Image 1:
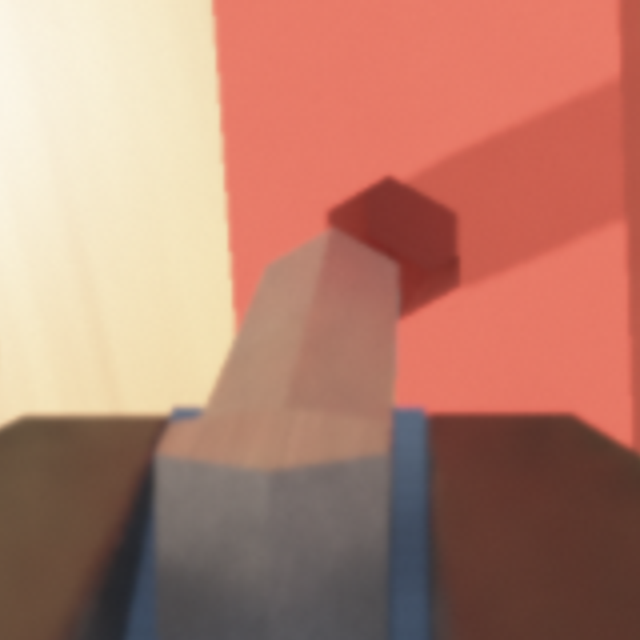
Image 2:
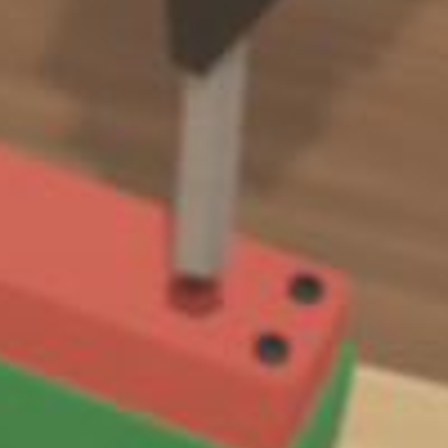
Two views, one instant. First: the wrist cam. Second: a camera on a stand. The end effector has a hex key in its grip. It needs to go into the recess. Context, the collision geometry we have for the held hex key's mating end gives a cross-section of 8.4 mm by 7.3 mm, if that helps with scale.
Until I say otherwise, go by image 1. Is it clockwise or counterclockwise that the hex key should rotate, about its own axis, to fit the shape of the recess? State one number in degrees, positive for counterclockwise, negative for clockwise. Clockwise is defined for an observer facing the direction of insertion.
2

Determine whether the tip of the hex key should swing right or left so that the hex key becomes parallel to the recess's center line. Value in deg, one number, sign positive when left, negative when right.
-12

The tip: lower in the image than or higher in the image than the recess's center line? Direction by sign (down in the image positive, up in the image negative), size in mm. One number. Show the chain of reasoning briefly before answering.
Tip at [332, 301], recess at [392, 249]
Gap along the axis ≈ 8.1 mm
Pushed straight in, it lands at [365, 256]
Its miss has a component of 9.0 px down in the image
Scale that way ≈ 16.38 px/mm
Offset = 9.0 / 16.38 = 0.5 mm
So: 0.5

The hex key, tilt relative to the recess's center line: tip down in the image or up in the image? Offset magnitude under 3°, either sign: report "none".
down
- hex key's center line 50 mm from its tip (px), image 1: [272, 583]
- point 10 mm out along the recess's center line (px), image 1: [353, 304]
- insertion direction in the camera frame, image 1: [0.20, -0.18, 0.96]
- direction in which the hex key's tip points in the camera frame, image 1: [0.00, -0.04, 1.00]
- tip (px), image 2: [200, 263]
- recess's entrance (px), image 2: [194, 295]
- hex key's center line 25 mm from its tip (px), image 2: [211, 99]
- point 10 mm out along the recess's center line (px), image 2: [203, 244]
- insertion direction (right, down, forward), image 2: [-0.01, 0.69, 0.72]
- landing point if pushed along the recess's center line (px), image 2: [193, 304]

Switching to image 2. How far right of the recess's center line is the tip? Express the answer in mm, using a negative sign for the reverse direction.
0.0

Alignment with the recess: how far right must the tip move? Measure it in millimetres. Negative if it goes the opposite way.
0.0
